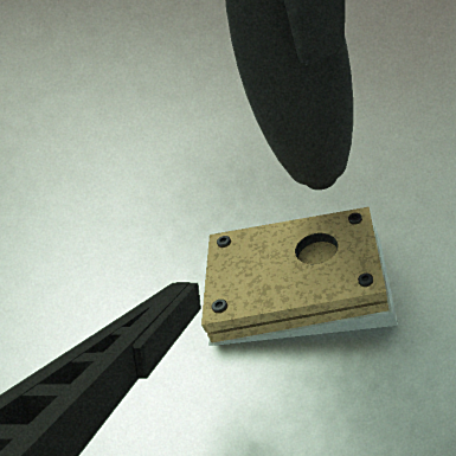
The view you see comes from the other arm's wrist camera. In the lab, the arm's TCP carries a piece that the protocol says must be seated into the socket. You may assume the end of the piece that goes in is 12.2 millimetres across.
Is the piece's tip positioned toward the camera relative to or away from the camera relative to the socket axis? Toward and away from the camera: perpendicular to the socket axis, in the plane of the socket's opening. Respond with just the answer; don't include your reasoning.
Away
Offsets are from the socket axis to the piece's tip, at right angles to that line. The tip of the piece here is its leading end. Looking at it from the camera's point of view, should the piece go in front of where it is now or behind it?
front
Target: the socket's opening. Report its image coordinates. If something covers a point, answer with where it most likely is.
(316, 248)
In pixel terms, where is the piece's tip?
(321, 179)
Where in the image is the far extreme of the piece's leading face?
(318, 170)
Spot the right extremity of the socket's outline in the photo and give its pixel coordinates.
(336, 243)
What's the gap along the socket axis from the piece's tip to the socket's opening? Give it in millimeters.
10.8 mm
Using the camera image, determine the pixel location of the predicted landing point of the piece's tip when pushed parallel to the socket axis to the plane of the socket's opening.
(326, 203)
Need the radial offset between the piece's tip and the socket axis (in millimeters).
21.9 mm
